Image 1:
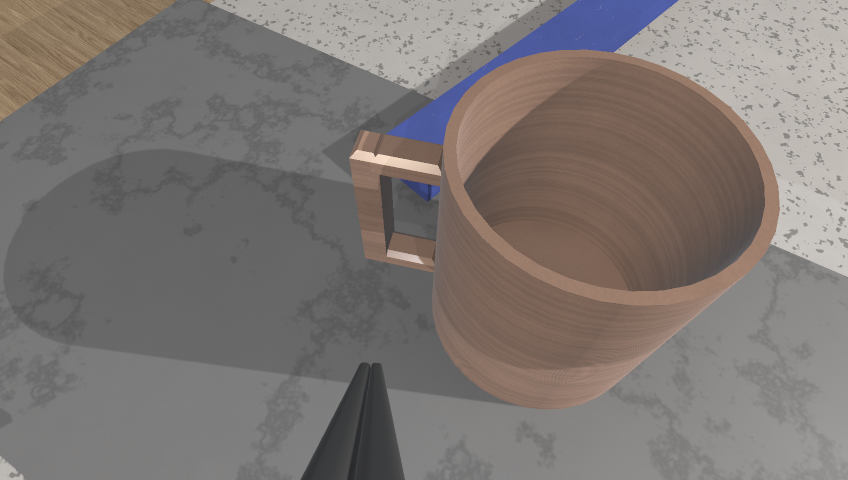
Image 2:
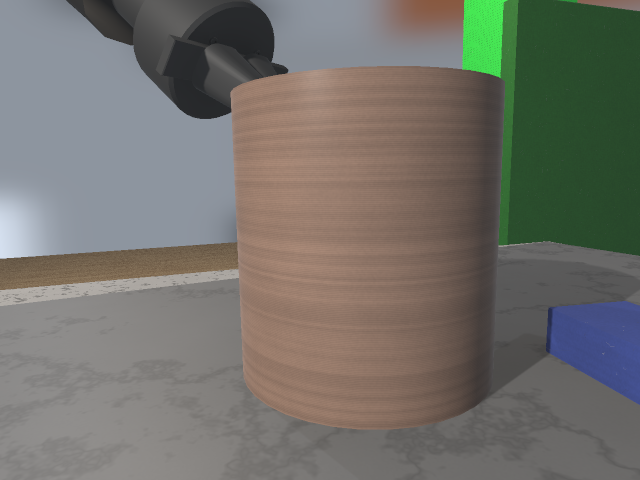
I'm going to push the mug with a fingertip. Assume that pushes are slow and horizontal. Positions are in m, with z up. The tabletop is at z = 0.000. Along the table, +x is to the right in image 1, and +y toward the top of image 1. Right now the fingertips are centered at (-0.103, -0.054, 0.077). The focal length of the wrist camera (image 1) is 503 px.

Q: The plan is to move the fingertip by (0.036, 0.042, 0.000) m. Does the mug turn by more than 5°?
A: No

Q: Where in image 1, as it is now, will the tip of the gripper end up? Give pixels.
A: (509, 237)

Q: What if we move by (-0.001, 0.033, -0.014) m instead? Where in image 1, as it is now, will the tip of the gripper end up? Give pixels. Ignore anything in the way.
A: (378, 287)

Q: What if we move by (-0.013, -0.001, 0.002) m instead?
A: (313, 389)

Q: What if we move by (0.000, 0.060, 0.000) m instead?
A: (383, 183)

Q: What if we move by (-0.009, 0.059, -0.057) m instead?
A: (365, 275)

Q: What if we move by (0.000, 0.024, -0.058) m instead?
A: (386, 368)

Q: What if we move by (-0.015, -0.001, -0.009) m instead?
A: (313, 404)

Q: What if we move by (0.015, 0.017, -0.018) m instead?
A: (432, 346)

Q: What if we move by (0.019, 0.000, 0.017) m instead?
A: (460, 365)
